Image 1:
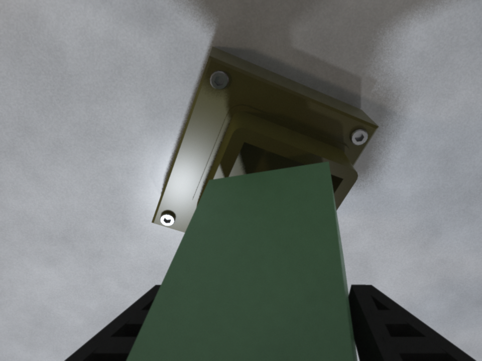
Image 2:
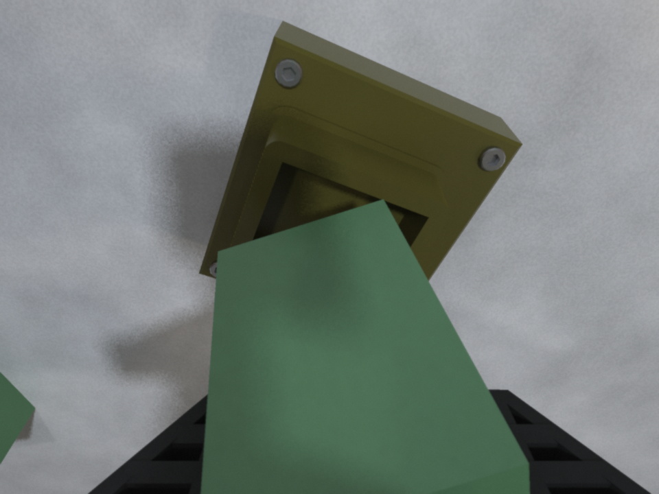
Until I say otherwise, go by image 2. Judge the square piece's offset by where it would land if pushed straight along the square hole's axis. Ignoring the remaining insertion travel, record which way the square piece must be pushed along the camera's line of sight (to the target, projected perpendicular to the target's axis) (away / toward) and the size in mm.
Toward, 2 mm
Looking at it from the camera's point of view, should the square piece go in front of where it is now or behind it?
front
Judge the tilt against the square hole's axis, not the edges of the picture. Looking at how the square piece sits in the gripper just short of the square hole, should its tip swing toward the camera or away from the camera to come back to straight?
Its tip should swing 2° toward the camera.
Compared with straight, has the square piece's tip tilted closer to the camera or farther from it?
Farther from the camera.
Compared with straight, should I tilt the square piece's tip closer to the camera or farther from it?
Closer to the camera.
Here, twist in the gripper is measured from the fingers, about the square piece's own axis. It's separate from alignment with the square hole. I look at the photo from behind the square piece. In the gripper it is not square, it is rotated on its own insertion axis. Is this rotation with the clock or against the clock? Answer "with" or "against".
against
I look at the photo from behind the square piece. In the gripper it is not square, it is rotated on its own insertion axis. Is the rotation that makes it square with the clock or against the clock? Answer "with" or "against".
with
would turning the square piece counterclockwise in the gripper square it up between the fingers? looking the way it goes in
no
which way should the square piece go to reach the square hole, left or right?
right
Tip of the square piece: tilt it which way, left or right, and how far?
10° to the right
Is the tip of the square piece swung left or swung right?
It's swung left.
